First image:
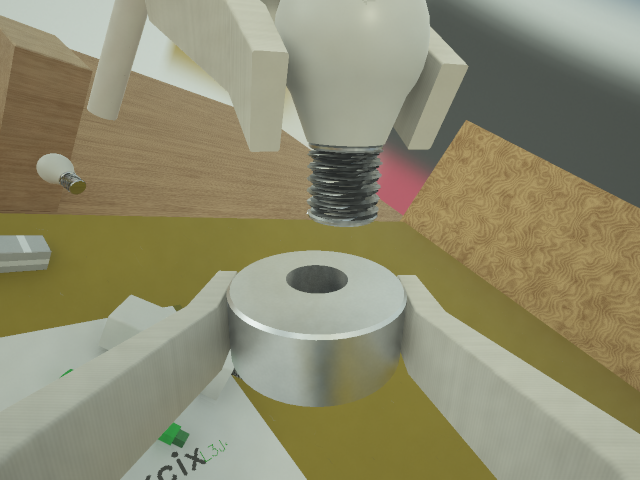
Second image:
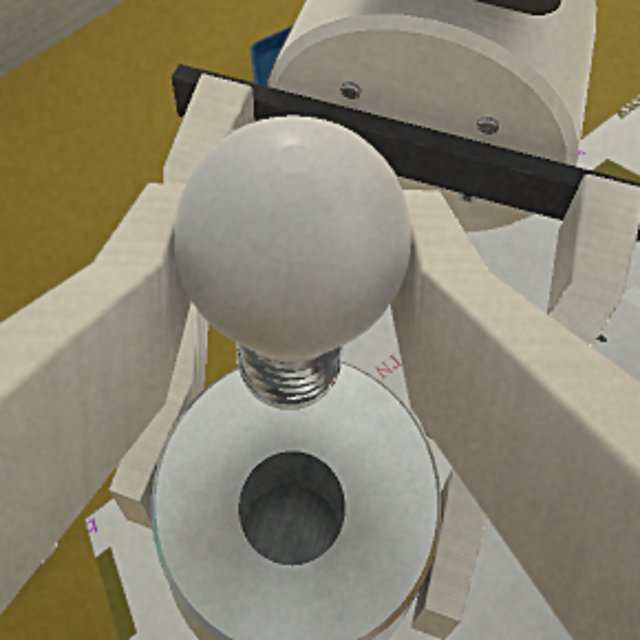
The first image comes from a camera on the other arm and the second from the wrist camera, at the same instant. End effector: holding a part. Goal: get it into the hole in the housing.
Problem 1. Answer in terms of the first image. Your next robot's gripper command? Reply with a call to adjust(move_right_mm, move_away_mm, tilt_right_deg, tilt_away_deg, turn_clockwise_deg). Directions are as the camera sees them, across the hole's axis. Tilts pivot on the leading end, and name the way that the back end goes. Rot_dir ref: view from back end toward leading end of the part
adjust(-6.0, 13.5, 0, 0, 0)
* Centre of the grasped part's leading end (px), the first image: (342, 216)
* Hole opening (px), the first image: (317, 278)
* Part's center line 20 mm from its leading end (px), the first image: (346, 127)
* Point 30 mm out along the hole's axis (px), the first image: (319, 176)
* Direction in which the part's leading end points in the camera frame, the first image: [-0.03, 0.94, 0.35]
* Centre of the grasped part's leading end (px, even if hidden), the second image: (289, 361)
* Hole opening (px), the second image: (292, 505)
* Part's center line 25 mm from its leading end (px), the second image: (291, 279)
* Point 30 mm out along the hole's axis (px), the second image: (295, 437)
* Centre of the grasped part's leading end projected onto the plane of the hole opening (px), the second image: (287, 419)
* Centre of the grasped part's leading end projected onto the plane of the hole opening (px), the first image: (338, 302)
